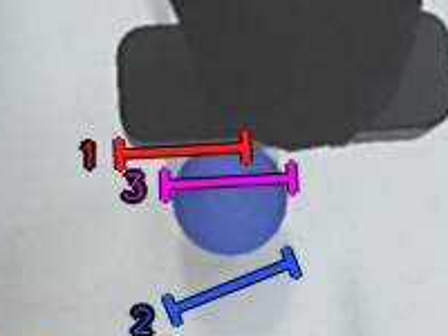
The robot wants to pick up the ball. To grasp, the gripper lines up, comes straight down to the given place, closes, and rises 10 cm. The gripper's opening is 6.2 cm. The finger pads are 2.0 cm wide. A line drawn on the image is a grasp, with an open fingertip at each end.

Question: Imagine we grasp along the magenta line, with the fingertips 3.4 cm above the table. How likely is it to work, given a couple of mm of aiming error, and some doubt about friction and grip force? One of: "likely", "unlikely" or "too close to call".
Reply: likely
